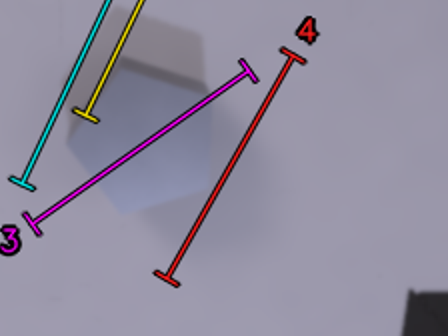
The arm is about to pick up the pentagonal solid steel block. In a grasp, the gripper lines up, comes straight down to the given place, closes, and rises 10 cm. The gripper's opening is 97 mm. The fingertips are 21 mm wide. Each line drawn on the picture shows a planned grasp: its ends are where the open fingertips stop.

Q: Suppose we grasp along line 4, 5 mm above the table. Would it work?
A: No.
